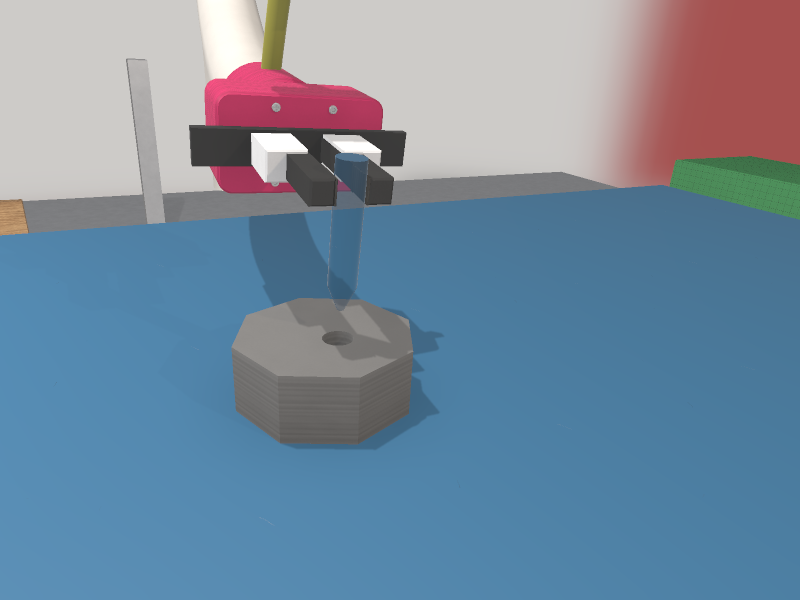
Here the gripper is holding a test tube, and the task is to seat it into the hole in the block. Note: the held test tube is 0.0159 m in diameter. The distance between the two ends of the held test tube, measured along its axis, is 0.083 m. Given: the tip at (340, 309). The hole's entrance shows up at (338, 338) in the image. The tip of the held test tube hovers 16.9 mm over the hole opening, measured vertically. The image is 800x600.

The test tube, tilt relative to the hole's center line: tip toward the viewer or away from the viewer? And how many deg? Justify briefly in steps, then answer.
If it were straight, the test tube would be seen about 66° from end-on
It's seen about 61° from end-on
Its rear end leans 66 - 61 = 5° toward the viewer, so its tip points away from the viewer
Answer: Away, 5°
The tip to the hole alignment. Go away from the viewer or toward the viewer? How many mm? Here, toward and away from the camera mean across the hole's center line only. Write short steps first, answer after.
Tip at (340, 309), hole at (338, 338)
Gap along the axis ≈ 16.9 mm
Pushed straight in, it lands at (339, 336)
Its miss has a component of 1.3 px away from the viewer
Scale that way ≈ 0.83 px/mm
Offset = 1.3 / 0.83 = 1.6 mm
Answer: Toward, 1.6 mm
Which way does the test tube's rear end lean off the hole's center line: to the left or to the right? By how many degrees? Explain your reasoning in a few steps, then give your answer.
Tip at (340, 309)
50 mm back along its center line: (347, 222)
If it were straight, that would be at (341, 219)
The difference has a component of 5.4 px to the right
At about 1.99 px/mm, that's 5.4 / 1.99 = 2.7 mm
Its rear end leans asin(2.7 / 50) = 3° that way, so its tip points to the left
Answer: Right, 3°
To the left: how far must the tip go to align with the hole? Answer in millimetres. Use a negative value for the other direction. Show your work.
Tip at (340, 309), hole at (338, 338)
Gap along the axis ≈ 16.9 mm
Pushed straight in, it lands at (339, 336)
Its miss has a component of 1.9 px to the right
Scale that way ≈ 1.82 px/mm
Offset = 1.9 / 1.82 = 1.0 mm
Answer: 1.0
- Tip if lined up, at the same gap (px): (338, 310)
